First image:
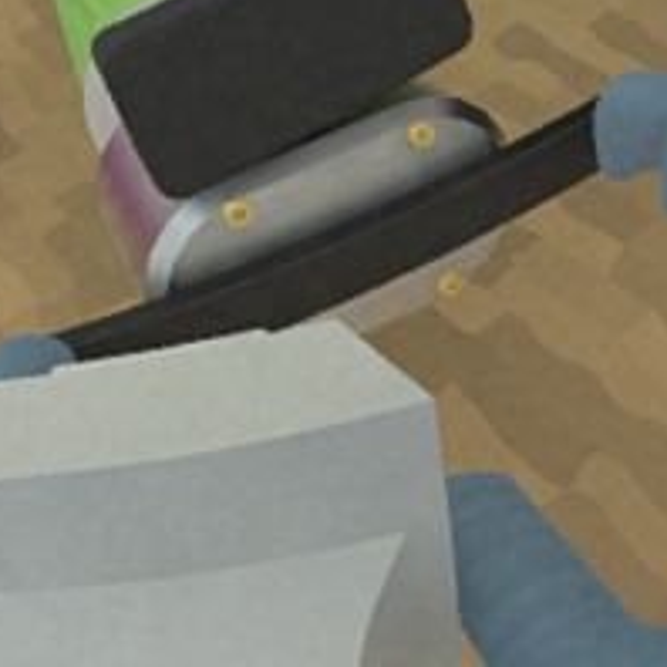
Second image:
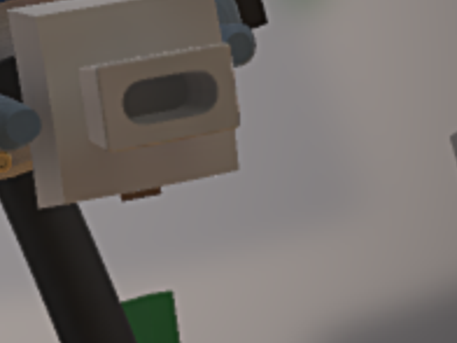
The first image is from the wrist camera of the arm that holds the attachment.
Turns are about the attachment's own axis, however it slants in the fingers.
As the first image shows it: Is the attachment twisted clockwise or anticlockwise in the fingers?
Anticlockwise

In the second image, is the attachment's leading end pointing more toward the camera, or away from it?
Toward

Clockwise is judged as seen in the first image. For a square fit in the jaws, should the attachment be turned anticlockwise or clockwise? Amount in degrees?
9° clockwise

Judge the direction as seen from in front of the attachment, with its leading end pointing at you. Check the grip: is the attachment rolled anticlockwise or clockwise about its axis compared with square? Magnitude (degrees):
9° clockwise

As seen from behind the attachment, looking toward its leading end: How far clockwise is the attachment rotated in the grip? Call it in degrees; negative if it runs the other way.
-9
